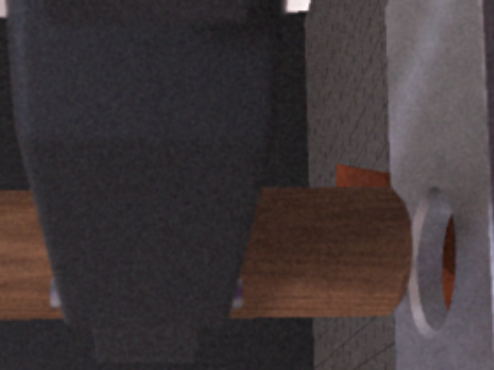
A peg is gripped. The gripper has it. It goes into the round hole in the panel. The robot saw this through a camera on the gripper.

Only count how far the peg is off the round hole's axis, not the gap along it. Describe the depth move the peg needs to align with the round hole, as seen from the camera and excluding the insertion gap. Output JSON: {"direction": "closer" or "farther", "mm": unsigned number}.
{"direction": "farther", "mm": 3.6}

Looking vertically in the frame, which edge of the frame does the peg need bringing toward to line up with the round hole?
The bottom edge

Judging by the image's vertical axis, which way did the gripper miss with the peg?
Up

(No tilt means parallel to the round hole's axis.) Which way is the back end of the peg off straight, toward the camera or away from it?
Toward the camera, by 2°.

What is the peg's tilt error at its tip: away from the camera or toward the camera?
The tip is off by 2° away from the camera.

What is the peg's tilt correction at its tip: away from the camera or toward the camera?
The tip needs 2° toward the camera.
